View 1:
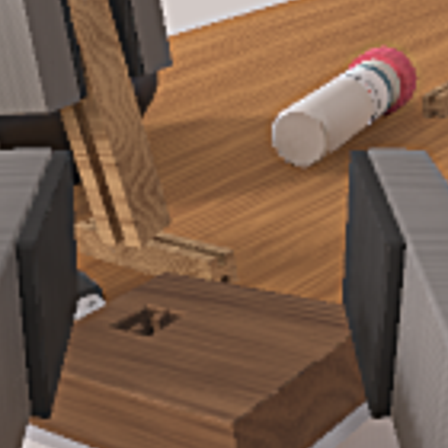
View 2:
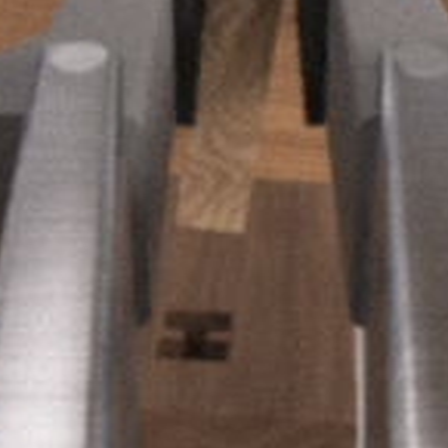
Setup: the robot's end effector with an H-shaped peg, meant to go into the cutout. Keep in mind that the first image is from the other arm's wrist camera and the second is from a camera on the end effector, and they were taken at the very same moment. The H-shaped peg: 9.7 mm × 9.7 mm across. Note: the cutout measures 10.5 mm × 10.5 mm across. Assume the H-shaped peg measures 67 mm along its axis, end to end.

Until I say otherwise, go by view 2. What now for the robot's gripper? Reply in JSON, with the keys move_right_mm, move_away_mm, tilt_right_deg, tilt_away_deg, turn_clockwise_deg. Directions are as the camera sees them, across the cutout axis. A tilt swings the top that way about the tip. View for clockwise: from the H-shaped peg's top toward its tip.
{"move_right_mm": -2.7, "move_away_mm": -3.6, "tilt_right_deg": -8, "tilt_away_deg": 1, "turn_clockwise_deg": 4}
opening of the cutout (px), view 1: [148, 319]
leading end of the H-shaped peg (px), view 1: [137, 233]
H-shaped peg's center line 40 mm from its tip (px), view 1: [76, 33]
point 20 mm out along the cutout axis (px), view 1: [130, 226]
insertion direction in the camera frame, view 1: [0.15, 0.93, 0.35]
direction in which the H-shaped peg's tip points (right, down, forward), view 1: [0.24, 0.87, 0.44]
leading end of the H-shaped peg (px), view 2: [210, 208]
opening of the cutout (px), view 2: [194, 332]
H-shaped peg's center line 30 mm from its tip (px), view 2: [238, 29]
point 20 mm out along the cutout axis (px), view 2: [192, 223]
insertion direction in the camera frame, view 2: [0.00, 0.93, 0.38]
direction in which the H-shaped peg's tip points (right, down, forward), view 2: [-0.14, 0.91, 0.39]
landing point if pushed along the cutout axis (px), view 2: [212, 315]
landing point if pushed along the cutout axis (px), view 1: [154, 327]
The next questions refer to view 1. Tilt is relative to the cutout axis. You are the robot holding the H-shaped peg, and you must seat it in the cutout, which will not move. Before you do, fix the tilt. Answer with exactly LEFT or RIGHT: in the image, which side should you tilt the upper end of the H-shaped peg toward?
RIGHT
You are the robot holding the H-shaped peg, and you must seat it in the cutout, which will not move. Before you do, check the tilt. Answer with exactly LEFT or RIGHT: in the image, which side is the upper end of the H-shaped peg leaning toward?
LEFT
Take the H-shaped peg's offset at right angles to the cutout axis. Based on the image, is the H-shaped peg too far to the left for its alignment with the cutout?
No
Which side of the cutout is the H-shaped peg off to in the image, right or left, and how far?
Right, 1.0 mm
